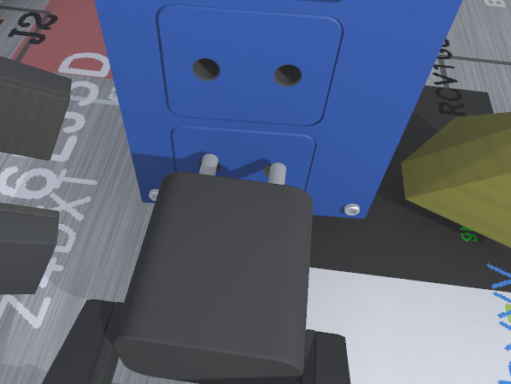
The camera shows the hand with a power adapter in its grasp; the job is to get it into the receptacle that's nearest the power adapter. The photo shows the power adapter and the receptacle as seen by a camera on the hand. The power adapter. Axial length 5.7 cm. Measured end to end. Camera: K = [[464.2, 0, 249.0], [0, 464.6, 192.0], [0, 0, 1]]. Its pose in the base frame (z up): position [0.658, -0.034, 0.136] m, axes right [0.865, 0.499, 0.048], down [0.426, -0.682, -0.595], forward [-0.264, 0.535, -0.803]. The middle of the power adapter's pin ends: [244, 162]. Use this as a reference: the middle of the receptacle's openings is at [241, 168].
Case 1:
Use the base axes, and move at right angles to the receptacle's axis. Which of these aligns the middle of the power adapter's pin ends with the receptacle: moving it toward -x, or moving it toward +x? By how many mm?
1 mm -x

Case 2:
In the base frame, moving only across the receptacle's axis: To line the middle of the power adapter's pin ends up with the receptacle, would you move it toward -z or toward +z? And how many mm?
6 mm -z

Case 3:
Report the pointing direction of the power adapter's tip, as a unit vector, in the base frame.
[-0.38, 0.92, -0.01]

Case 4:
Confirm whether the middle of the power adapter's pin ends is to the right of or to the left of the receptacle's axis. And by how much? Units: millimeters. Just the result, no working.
1 mm right

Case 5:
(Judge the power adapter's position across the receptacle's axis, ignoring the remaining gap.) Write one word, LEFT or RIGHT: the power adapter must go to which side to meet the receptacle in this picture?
LEFT

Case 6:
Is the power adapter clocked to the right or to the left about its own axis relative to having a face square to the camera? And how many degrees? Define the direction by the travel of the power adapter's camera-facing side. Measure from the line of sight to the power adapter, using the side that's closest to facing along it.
4.4° left

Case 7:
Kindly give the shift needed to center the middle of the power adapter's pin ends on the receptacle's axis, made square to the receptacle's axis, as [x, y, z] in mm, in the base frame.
[-0.7, -0.3, -6.3]

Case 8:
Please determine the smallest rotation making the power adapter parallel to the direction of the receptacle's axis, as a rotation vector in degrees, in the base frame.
[0, 0, 4]

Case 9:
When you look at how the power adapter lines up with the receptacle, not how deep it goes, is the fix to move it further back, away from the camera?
Yes

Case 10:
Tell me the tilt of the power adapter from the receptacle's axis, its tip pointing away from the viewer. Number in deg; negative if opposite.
0.4

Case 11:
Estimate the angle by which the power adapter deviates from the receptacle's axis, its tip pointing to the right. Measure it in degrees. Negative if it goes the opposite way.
4.2

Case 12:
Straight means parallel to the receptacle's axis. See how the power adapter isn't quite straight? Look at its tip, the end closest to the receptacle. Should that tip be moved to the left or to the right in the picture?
Left

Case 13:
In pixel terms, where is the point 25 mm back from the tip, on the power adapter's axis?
[230, 238]

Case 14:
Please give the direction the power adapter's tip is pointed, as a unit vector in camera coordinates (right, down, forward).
[0.13, -0.79, 0.60]

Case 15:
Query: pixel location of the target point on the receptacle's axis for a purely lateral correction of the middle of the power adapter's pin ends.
[241, 176]

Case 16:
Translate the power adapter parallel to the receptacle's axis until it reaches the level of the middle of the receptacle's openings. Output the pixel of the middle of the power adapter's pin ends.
[245, 154]
